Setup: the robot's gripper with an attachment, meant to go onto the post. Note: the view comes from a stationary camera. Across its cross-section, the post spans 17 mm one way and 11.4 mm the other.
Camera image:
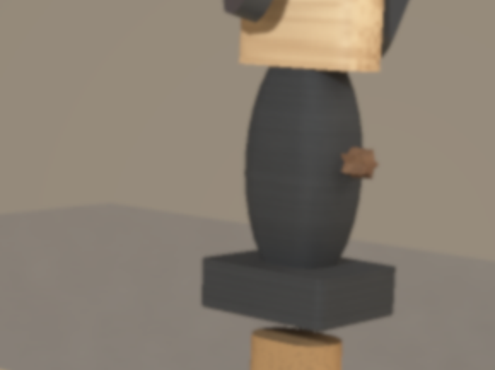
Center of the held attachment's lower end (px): (297, 310)
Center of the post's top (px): (296, 336)
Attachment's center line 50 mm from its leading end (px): (310, 21)
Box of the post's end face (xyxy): [252, 326, 341, 346]
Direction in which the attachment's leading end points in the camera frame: [-0.05, 0.99, 0.16]
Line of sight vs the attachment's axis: 78°
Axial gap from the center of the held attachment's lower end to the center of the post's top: 4.0 mm
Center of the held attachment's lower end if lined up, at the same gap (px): (297, 313)
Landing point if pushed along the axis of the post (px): (296, 333)

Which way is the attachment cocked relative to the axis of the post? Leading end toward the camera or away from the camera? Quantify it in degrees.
0°

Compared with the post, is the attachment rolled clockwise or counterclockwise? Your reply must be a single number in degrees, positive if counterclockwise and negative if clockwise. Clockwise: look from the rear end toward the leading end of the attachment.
0

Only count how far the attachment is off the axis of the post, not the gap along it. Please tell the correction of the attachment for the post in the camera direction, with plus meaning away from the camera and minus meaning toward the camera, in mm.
-2.7 mm
